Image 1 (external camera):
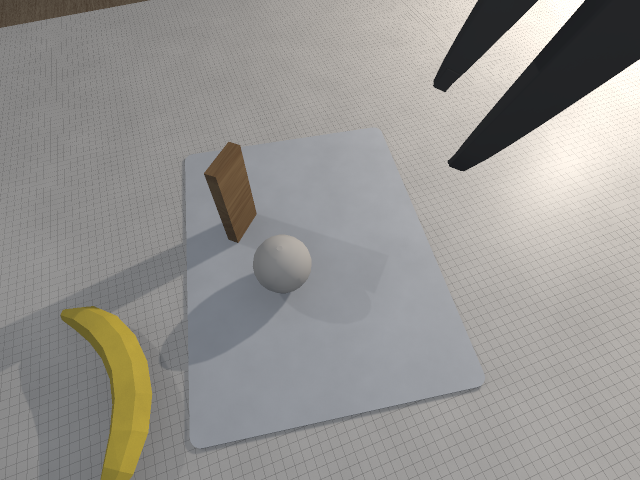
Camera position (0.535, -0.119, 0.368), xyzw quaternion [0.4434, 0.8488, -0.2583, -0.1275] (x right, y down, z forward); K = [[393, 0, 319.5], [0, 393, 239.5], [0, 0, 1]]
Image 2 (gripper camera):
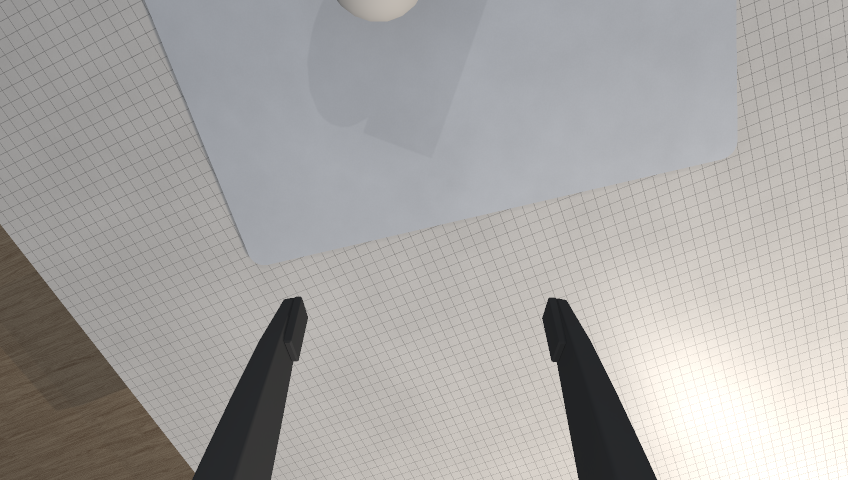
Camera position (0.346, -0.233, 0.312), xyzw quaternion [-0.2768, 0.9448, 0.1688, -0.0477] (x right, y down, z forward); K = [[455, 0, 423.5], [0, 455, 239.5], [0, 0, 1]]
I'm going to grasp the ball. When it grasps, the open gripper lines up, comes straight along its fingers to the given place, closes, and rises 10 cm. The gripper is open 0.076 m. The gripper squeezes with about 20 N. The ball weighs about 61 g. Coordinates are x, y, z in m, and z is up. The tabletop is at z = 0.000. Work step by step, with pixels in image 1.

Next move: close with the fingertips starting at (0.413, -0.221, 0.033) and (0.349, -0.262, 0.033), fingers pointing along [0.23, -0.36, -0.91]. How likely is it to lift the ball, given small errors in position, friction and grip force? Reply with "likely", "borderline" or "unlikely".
Open fingertips: (309, 296) and (314, 229)
Their height above the table: 0.033 m
Way in: clear.
The fingers overlap it by 0.005 m from their tips.
They only catch its edge, so the first finger pushes it aside.
Answer: unlikely
